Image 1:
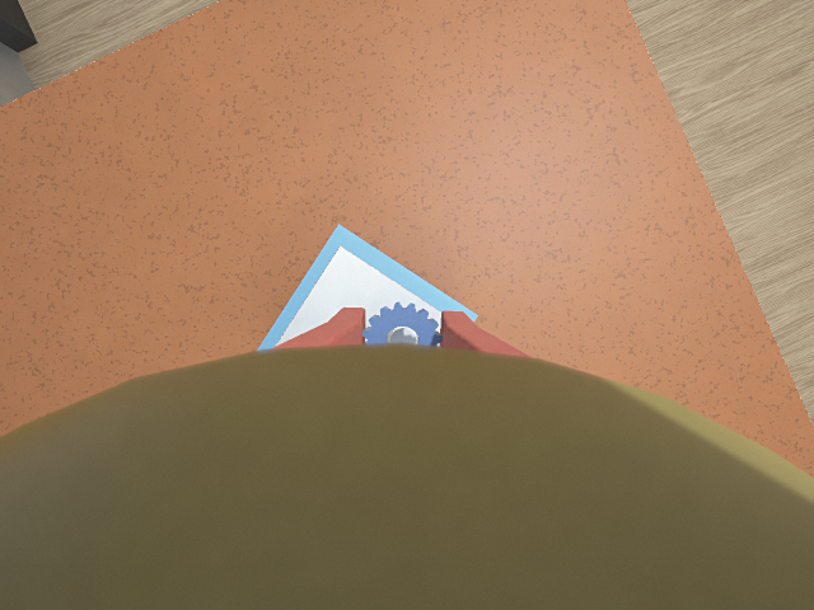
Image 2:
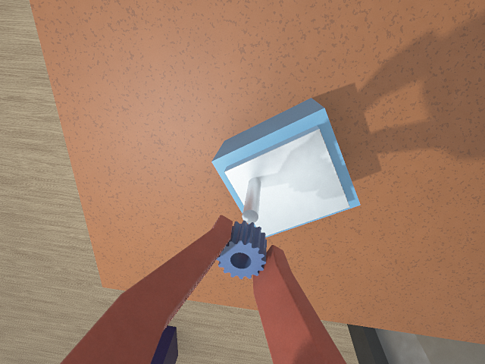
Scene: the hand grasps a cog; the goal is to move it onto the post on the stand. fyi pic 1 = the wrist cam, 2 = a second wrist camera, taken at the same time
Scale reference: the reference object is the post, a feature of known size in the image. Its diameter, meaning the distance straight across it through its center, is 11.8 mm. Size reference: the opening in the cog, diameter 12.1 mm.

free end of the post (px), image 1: (403,341)
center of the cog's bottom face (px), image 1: (402,337)
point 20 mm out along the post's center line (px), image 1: (402,346)
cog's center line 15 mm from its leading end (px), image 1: (402,342)
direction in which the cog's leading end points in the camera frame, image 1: [-0.01, -0.03, 1.00]
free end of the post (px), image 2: (250,216)
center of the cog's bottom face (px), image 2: (244,239)
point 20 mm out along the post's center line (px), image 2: (247,234)
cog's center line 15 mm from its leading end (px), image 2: (241,255)
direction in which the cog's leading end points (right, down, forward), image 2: [0.12, -0.42, 0.90]
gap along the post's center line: 21 mm
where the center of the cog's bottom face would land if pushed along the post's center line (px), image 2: (247,220)
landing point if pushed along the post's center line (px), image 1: (403,332)
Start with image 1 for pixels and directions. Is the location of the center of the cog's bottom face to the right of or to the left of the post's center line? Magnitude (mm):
0 mm
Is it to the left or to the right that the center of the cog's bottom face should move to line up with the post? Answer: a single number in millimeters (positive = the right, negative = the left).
0
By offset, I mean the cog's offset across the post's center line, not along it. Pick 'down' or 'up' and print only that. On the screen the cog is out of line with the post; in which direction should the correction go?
down
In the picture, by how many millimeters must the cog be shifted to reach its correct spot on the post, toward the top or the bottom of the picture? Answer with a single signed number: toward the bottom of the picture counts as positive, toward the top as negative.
+4 mm
